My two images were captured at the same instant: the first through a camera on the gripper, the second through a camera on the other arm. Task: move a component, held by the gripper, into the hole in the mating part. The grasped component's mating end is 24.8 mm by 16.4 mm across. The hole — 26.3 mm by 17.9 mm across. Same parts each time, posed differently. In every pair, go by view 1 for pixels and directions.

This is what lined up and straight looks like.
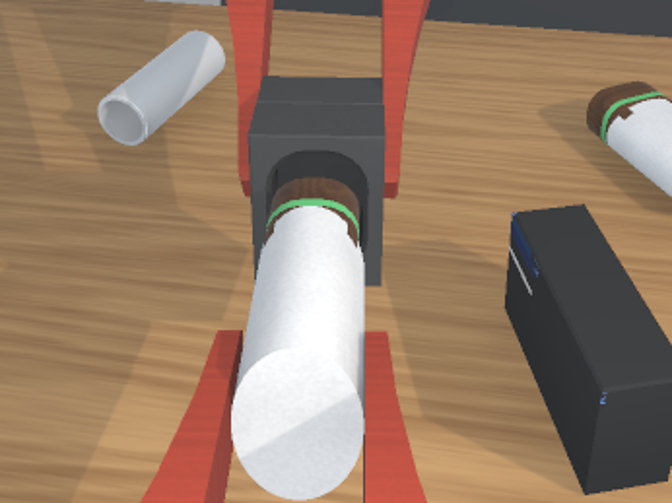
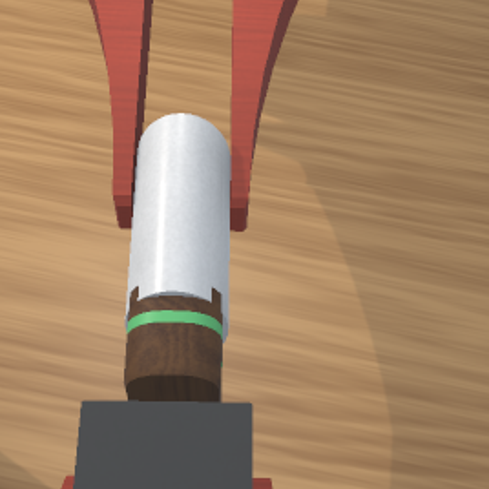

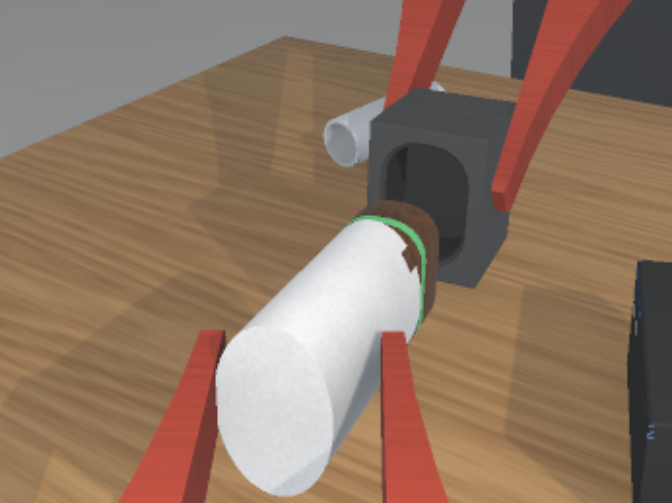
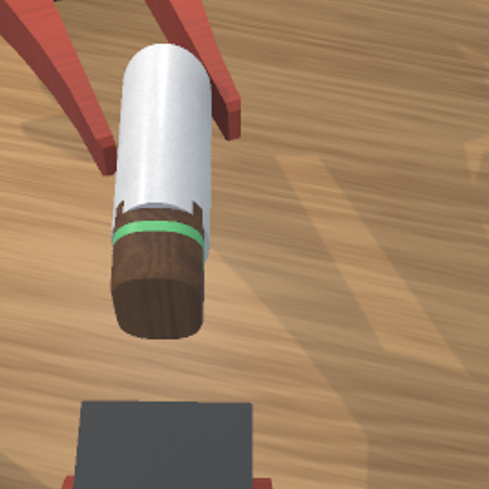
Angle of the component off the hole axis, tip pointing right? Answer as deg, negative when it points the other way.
-1
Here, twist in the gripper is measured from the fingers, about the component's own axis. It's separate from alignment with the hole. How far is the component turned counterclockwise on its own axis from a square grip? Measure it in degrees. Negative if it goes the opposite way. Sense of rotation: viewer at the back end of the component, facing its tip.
-1
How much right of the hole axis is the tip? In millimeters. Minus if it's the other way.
3.6
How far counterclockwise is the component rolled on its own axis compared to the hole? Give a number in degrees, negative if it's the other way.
0
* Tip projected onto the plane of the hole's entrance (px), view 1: (438, 212)

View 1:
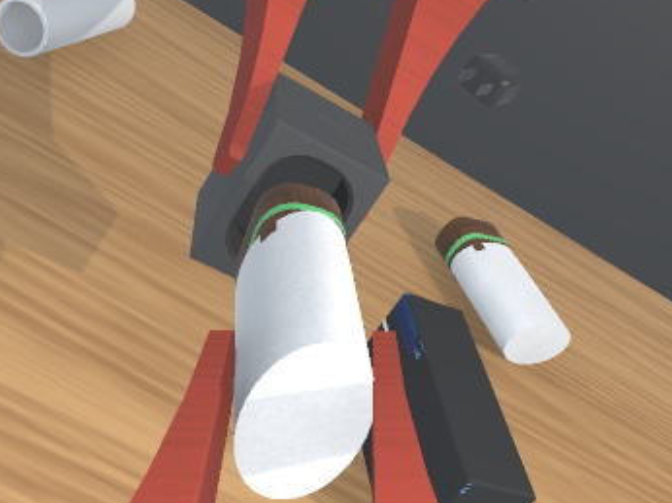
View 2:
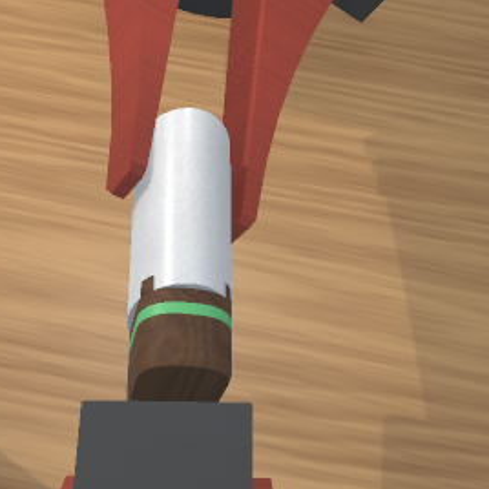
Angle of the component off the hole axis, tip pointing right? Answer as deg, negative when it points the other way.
-1
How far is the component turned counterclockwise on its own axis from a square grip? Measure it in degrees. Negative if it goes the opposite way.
-20
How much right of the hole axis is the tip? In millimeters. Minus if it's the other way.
-0.6
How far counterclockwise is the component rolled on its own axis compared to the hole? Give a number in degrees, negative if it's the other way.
12
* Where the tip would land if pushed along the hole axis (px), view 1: (286, 219)

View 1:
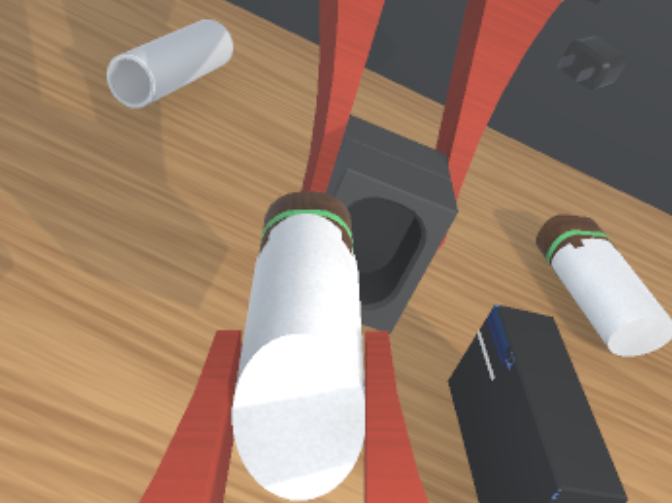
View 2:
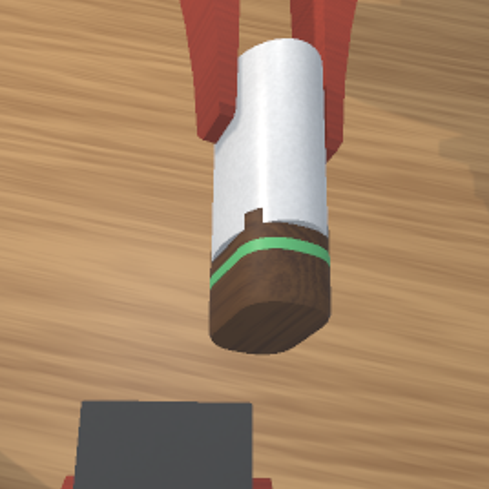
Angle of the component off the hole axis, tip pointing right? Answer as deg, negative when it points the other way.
-1
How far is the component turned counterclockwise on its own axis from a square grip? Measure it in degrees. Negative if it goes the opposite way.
0
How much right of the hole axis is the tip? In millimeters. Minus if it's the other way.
-12.4
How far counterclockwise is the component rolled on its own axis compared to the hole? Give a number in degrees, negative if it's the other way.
23
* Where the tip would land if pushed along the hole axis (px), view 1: (312, 205)
